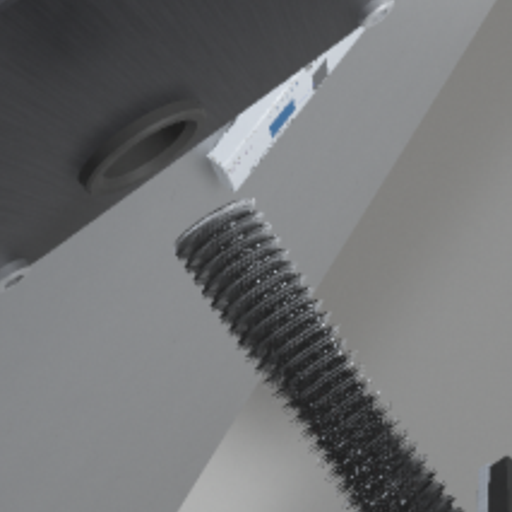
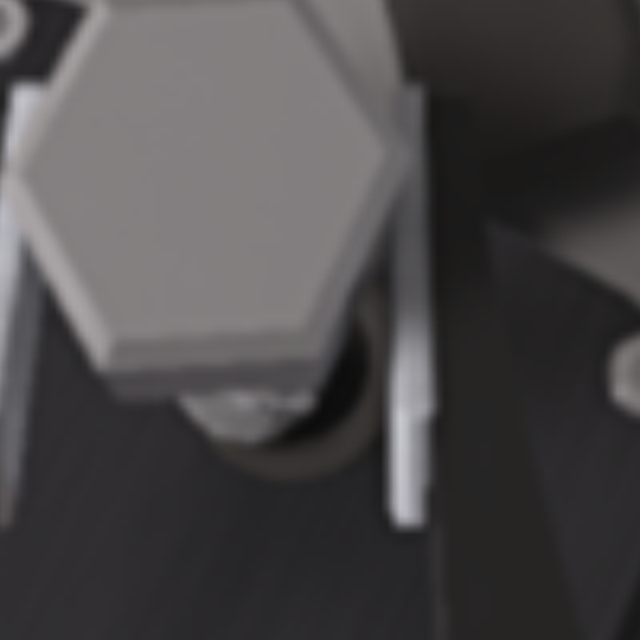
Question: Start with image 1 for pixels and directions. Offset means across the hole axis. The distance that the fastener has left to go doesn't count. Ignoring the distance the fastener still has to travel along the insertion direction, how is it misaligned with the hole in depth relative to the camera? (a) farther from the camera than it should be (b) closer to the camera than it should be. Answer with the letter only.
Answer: b
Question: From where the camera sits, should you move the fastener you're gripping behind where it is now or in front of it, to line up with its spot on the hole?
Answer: Behind
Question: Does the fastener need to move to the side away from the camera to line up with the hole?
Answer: Yes
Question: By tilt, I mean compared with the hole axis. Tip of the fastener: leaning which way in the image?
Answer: Right
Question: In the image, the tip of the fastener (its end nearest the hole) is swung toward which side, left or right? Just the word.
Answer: right
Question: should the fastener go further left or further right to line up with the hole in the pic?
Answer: further left
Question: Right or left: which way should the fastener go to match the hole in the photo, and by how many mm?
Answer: Left, 1.1 mm
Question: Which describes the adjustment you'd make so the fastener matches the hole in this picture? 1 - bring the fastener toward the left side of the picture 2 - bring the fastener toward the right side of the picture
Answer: 1
